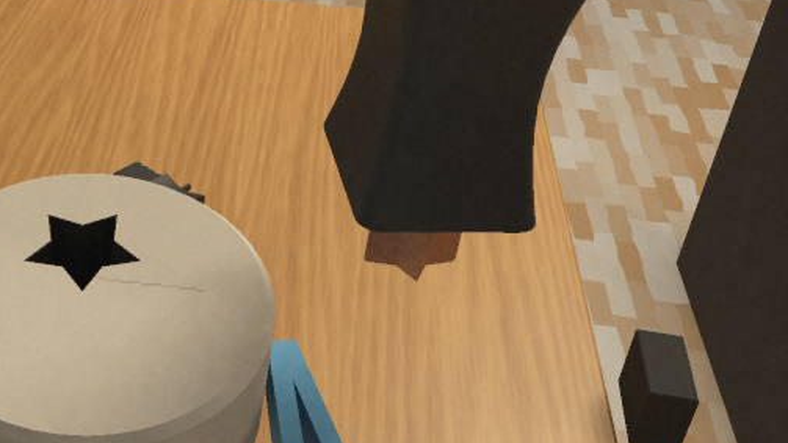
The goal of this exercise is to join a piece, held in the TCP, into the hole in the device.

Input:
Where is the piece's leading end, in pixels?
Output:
(405, 252)
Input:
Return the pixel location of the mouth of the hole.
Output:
(82, 247)
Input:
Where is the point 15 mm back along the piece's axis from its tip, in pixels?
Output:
(431, 129)
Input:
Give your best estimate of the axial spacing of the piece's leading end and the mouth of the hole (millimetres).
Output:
1
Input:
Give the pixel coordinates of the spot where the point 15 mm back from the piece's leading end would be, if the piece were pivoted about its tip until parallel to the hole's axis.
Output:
(433, 138)
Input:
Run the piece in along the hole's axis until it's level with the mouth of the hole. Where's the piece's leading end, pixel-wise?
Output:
(403, 261)
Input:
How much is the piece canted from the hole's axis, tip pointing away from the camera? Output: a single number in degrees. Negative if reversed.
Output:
-6
